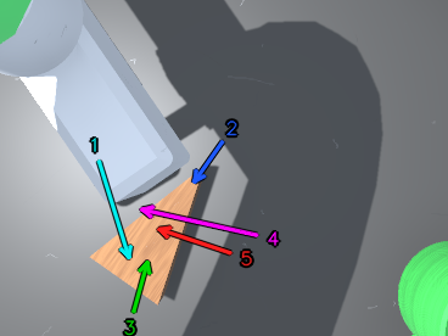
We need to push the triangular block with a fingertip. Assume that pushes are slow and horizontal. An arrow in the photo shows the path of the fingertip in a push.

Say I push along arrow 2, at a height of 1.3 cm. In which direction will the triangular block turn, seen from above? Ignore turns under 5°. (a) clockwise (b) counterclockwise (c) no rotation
c
